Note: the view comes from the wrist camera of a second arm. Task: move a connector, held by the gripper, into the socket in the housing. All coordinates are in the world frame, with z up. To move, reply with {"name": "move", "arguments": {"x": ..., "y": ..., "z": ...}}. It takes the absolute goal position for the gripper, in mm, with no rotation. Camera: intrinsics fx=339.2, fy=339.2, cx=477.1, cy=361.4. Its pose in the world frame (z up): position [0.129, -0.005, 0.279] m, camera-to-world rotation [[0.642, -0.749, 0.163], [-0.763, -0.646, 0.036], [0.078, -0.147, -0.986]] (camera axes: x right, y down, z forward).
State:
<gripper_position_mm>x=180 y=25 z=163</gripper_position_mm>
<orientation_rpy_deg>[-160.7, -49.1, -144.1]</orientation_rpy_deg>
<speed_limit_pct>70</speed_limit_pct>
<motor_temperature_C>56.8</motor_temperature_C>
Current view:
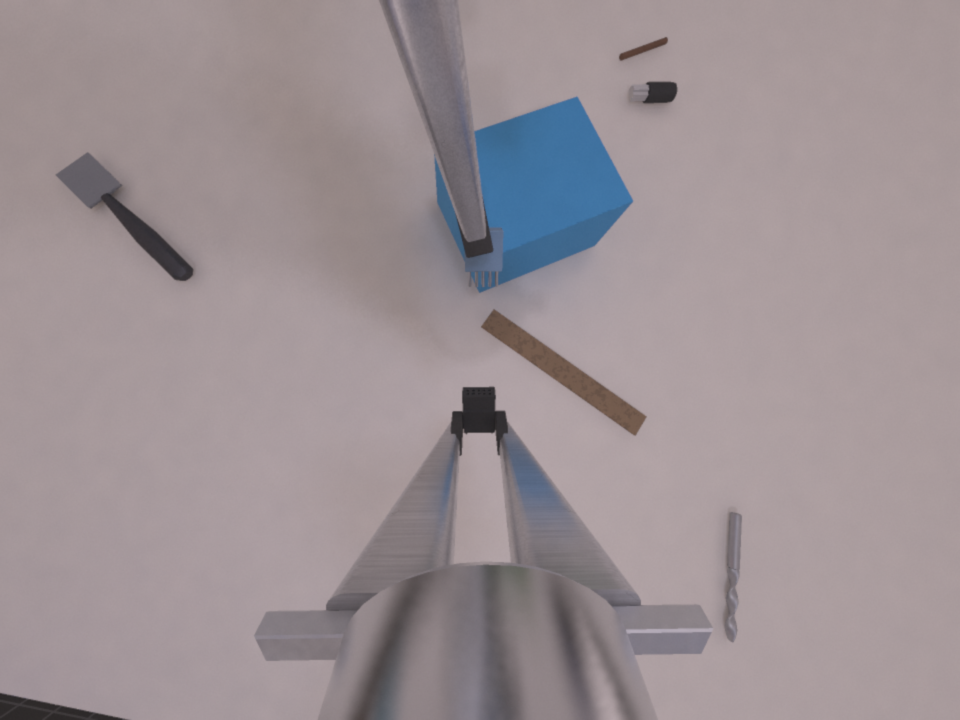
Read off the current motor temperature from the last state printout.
56.8 C
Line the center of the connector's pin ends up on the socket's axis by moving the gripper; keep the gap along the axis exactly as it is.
{"name": "move", "arguments": {"x": 179, "y": 26, "z": 163}}
